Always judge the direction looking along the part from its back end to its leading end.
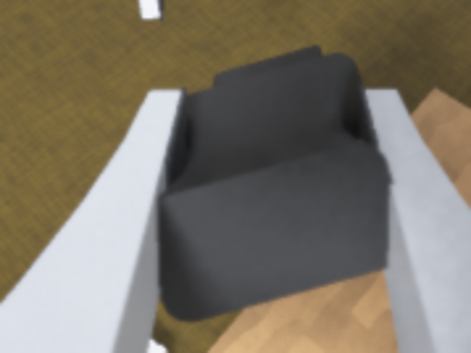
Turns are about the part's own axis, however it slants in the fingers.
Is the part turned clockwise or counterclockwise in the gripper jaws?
Counterclockwise

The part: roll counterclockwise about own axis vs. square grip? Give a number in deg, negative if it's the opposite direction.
16
